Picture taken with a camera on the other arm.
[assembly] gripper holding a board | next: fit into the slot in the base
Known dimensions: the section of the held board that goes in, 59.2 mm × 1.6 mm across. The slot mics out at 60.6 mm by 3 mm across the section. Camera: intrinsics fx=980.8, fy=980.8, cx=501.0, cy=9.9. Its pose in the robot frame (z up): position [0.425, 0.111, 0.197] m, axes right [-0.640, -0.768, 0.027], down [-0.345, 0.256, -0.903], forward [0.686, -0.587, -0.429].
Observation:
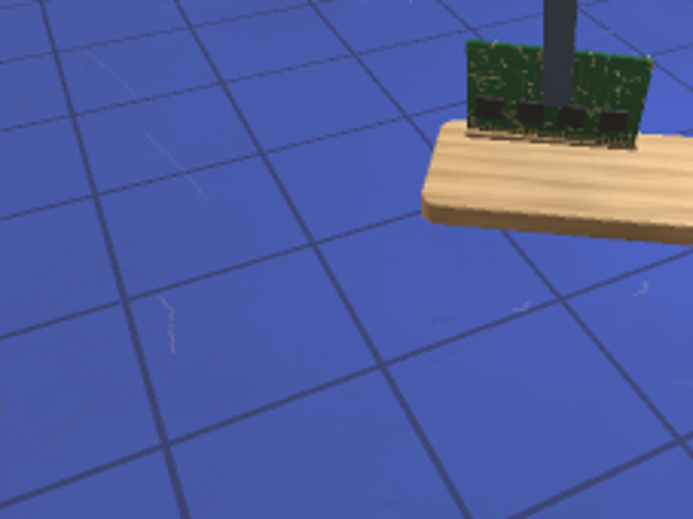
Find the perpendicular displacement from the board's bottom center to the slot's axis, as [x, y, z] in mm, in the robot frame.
[-0.4, 0.5, 0.0]

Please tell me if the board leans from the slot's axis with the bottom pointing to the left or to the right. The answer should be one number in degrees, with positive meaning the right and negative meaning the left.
-1.6

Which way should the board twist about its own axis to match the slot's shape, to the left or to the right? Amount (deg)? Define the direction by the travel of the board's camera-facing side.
0.0°

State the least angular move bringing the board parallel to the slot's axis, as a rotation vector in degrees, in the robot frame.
[16, 19, 0]

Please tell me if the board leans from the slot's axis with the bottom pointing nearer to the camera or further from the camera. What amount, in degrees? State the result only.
Further, 24.9°

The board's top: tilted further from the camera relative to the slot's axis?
No
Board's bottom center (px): (550, 136)
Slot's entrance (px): (550, 141)
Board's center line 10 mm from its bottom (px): (552, 120)
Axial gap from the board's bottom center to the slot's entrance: 1.5 mm
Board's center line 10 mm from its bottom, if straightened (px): (552, 112)
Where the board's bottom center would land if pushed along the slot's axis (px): (550, 140)
